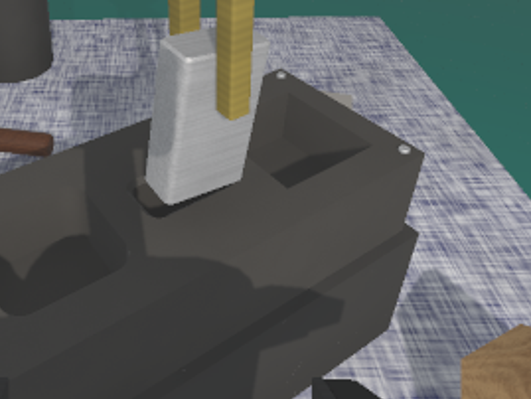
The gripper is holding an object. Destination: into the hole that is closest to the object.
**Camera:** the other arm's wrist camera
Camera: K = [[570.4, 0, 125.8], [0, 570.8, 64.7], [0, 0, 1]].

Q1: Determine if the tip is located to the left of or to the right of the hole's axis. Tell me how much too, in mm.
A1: right, 4.4 mm

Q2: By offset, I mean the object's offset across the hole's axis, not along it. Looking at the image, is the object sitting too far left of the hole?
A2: No

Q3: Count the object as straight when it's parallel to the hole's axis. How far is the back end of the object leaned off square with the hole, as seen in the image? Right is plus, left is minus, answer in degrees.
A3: 5°

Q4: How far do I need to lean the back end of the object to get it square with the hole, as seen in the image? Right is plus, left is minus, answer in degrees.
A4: -5°

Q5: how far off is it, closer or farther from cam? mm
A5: closer, 6.4 mm

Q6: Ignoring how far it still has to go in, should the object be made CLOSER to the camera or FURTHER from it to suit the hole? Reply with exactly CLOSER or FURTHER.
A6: FURTHER

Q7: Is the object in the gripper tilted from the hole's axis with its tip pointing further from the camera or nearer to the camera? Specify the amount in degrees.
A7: nearer, 1 deg

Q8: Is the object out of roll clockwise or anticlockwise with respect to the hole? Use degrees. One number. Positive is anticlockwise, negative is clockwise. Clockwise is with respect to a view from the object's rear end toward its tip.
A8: -2

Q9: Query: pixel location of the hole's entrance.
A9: (180, 183)

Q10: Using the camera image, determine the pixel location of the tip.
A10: (193, 179)

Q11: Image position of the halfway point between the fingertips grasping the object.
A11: (207, 93)

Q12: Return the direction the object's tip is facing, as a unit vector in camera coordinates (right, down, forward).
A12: [-0.07, 0.87, 0.49]

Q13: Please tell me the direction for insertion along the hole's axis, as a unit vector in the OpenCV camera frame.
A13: [0.03, 0.87, 0.50]

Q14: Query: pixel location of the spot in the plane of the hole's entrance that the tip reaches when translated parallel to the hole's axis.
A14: (192, 196)

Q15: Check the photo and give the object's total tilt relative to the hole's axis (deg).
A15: 5 deg
